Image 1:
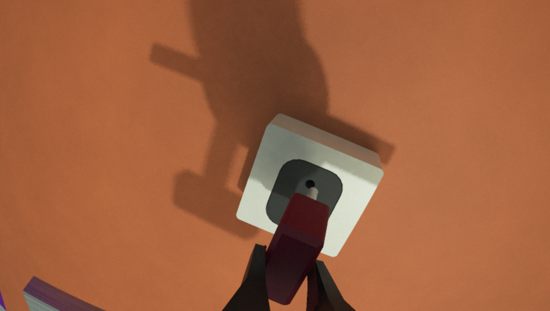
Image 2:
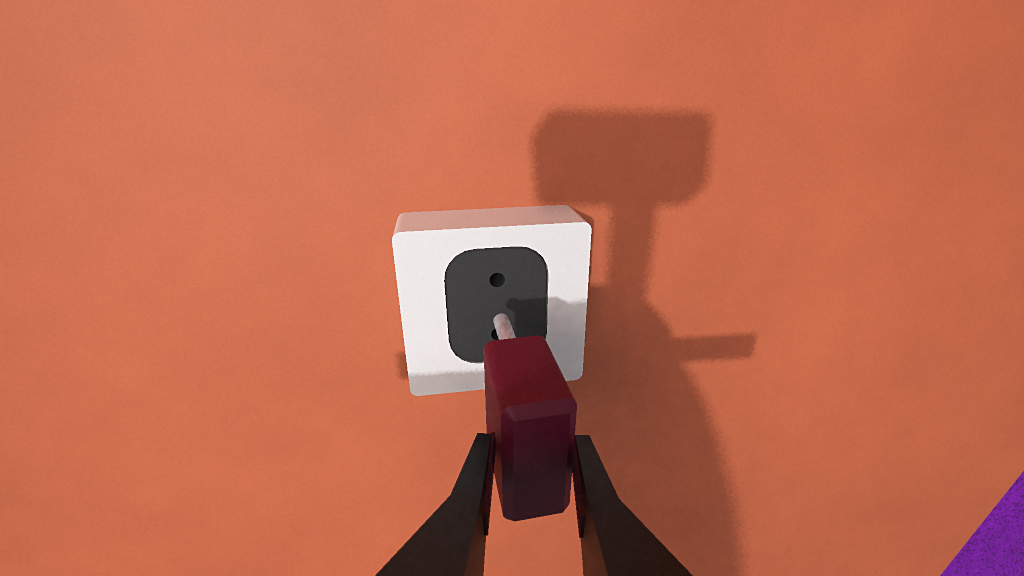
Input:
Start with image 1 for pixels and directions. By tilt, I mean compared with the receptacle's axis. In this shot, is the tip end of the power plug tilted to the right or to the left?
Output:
It's tilted to the right.
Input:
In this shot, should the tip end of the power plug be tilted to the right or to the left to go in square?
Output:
It should be tilted to the left.
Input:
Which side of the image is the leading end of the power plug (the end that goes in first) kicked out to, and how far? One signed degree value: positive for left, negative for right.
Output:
-2°
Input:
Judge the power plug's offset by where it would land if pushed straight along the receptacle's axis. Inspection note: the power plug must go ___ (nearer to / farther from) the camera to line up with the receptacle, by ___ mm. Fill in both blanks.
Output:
Farther from, 4.8 mm
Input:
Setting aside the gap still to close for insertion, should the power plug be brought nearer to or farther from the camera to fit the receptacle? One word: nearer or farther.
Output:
farther
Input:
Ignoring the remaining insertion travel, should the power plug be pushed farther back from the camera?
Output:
Yes.
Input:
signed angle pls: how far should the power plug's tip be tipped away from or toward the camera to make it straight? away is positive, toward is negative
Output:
-3°
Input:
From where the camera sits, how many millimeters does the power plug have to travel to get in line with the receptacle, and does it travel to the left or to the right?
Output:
1.9 mm, to the left
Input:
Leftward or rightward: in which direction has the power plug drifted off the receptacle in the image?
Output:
Rightward
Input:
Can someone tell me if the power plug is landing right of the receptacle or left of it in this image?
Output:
It's landing right of it.
